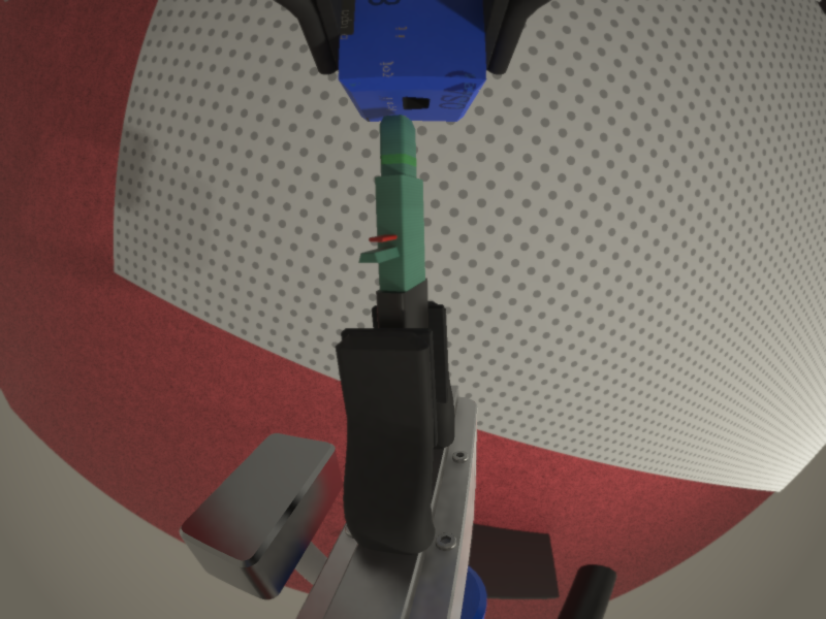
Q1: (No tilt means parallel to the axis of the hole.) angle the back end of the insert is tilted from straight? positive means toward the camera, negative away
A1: +2°

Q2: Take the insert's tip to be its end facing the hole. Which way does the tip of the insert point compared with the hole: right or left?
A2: Left

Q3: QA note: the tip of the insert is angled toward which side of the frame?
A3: Left

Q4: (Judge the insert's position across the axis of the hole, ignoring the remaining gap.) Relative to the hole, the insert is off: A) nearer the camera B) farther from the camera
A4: B

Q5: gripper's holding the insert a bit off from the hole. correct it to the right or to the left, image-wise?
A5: to the right
